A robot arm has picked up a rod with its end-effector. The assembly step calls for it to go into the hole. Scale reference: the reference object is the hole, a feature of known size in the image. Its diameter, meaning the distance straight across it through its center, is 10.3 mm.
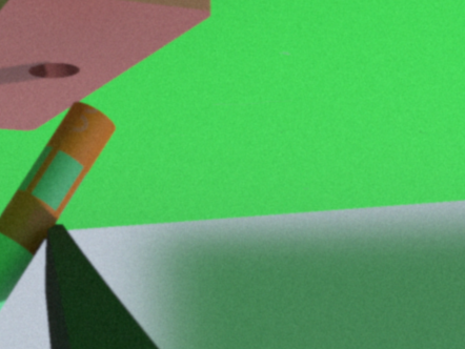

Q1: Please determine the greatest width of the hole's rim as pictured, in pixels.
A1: 51
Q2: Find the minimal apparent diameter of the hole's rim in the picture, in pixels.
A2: 15
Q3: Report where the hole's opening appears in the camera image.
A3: (53, 70)
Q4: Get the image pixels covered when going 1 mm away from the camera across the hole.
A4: 1.5
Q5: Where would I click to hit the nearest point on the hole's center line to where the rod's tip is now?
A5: (54, 128)
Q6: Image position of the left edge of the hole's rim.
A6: (28, 71)
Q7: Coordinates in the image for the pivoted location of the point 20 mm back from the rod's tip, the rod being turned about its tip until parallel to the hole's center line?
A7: (95, 222)
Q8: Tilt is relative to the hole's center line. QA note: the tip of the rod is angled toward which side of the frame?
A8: Right
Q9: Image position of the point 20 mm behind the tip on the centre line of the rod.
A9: (37, 204)
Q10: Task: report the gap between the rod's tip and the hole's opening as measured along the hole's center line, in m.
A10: 0.0118
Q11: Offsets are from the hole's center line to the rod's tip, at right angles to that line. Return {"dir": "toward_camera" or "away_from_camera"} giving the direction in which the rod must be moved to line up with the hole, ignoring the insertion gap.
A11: {"dir": "away_from_camera"}
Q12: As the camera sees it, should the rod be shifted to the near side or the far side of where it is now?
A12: the far side
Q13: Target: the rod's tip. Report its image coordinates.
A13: (94, 116)
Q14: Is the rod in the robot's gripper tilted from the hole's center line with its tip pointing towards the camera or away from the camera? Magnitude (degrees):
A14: 7 degrees away
